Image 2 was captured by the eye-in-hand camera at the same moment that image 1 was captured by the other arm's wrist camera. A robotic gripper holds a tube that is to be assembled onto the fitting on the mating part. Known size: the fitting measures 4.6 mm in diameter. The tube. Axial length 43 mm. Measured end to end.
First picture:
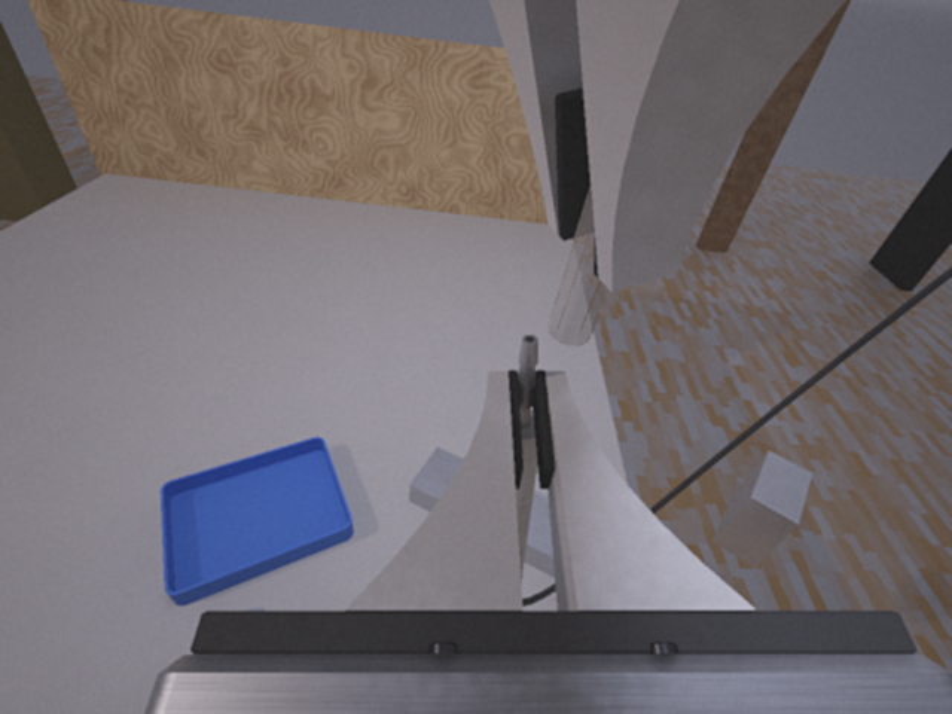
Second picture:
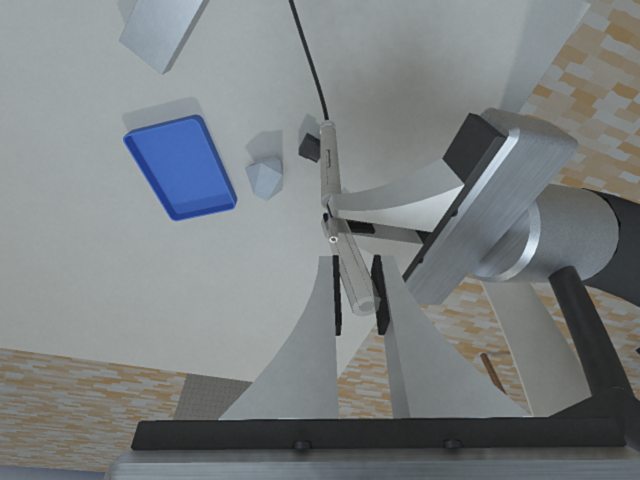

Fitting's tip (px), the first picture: (530, 339)
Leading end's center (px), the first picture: (569, 330)
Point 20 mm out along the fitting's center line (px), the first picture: (537, 258)
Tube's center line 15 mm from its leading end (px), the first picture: (587, 278)
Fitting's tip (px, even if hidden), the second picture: (333, 239)
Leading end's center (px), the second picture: (335, 225)
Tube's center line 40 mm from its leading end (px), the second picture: (364, 298)
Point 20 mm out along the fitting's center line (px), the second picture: (335, 273)
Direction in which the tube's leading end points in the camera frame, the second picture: [-0.20, -0.63, 0.75]
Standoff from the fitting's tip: 1 mm
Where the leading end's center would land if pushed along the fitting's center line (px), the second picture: (335, 224)
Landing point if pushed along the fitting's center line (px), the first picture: (568, 333)
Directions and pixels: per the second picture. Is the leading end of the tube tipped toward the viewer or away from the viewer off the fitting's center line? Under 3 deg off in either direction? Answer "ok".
ok
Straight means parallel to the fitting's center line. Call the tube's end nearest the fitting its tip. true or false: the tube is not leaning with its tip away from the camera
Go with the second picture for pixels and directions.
false
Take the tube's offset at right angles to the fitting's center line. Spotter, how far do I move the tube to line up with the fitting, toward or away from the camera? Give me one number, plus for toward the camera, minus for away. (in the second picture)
-9 mm
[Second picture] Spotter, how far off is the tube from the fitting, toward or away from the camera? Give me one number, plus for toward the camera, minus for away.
+9 mm
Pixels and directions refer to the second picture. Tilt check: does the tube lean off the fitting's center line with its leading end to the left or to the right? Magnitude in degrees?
Left, 11.4 deg
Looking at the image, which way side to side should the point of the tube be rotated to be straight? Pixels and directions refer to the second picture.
Right
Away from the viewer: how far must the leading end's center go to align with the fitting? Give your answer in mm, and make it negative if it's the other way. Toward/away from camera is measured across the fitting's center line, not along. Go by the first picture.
-4
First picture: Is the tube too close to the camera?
No.
